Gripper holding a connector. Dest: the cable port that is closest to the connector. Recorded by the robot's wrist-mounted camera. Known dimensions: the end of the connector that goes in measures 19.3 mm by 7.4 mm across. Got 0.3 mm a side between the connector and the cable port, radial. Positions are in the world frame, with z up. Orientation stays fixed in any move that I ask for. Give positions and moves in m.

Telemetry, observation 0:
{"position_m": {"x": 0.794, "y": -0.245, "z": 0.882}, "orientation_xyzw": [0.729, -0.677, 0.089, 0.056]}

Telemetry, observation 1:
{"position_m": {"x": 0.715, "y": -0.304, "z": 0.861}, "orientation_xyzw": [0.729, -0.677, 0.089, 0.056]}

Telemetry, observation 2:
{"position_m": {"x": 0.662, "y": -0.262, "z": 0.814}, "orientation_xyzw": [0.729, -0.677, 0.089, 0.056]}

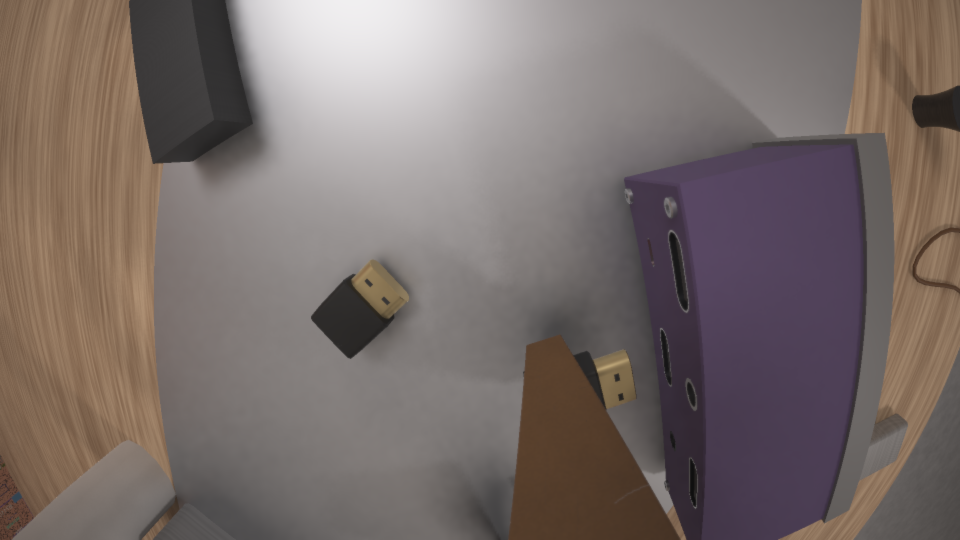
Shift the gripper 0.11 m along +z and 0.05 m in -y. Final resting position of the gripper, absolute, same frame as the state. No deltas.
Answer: {"x": 0.662, "y": -0.312, "z": 0.924}

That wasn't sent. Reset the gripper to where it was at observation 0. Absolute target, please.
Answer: {"x": 0.794, "y": -0.245, "z": 0.882}
